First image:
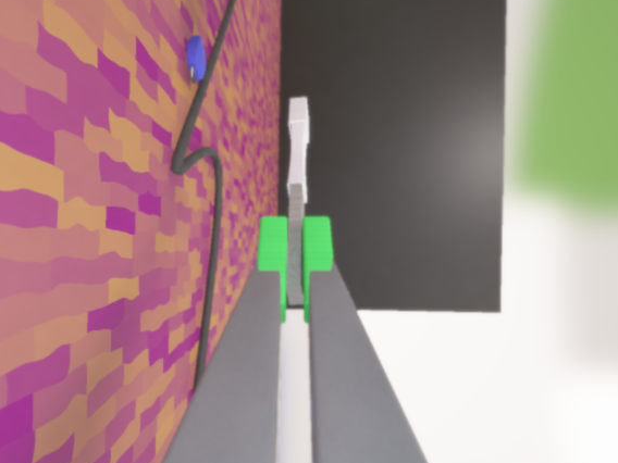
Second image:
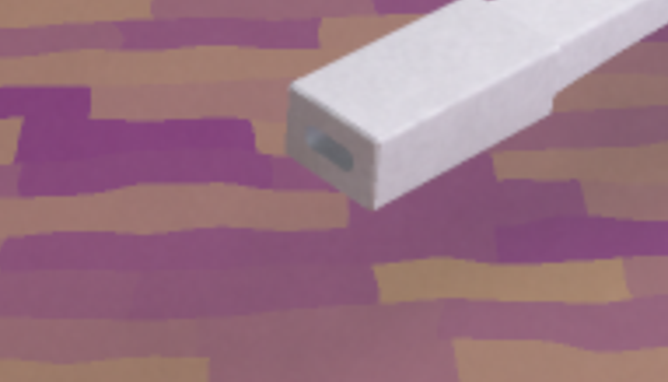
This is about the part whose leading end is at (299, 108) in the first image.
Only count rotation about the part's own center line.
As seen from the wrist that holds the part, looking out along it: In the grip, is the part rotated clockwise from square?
no

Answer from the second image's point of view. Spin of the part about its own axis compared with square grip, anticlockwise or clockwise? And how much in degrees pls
6° clockwise

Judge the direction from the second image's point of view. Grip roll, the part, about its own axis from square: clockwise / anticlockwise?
clockwise
